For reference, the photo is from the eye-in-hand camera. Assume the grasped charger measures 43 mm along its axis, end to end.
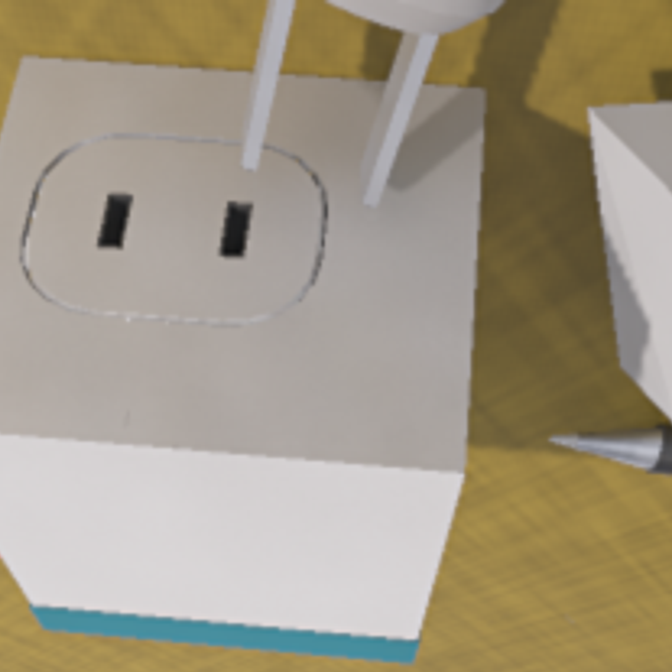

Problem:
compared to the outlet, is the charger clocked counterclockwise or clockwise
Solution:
counterclockwise
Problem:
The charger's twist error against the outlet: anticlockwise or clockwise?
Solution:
The twist error is anticlockwise.
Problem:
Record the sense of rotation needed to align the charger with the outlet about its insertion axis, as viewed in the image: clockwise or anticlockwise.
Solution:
clockwise
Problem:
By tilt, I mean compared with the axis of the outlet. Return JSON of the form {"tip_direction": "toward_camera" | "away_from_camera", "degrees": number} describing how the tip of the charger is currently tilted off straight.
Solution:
{"tip_direction": "toward_camera", "degrees": 7}
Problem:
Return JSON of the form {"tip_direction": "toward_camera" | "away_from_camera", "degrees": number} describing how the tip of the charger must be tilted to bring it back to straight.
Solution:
{"tip_direction": "away_from_camera", "degrees": 7}
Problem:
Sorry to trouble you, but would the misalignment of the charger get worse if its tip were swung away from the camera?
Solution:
No
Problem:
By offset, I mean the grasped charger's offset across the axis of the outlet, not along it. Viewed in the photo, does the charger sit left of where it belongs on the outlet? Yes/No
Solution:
No
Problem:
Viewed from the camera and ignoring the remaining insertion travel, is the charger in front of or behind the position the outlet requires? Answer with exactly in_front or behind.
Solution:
behind
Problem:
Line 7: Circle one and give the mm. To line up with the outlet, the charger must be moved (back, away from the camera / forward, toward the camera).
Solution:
Forward, toward the camera, 2.9 mm
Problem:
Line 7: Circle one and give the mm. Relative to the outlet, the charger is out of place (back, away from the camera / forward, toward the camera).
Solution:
Back, away from the camera, 2.9 mm
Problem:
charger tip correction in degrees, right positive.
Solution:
17
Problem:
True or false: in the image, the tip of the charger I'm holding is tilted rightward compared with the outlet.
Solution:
False
